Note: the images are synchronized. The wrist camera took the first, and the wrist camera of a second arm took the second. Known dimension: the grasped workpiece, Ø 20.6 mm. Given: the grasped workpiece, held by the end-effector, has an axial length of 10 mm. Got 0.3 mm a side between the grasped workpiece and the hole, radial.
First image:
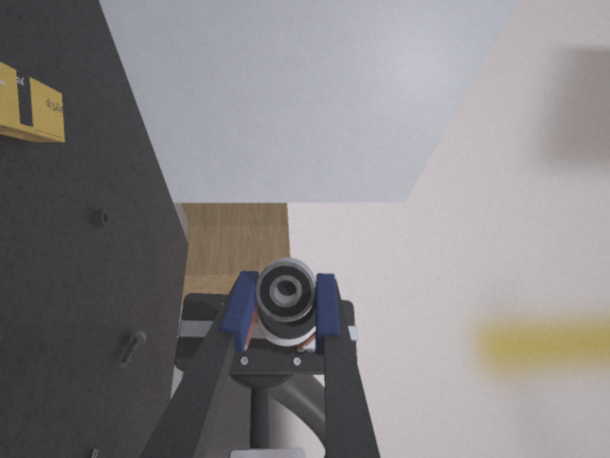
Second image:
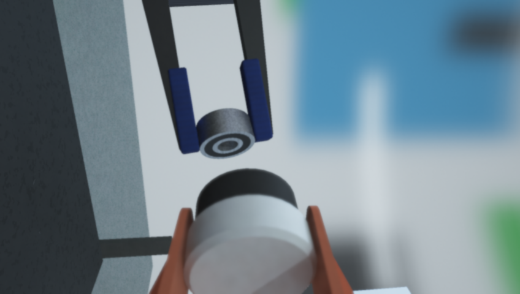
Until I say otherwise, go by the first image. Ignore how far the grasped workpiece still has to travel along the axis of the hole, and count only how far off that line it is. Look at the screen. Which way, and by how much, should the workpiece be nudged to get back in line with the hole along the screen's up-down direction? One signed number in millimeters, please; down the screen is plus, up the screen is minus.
-1.3 mm

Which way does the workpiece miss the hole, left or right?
left

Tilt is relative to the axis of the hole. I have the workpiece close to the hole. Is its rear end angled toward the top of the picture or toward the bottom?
Bottom

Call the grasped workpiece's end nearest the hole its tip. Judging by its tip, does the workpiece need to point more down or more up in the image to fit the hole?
down

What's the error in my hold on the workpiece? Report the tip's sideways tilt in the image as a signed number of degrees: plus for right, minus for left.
9°

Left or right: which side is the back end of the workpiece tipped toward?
Left
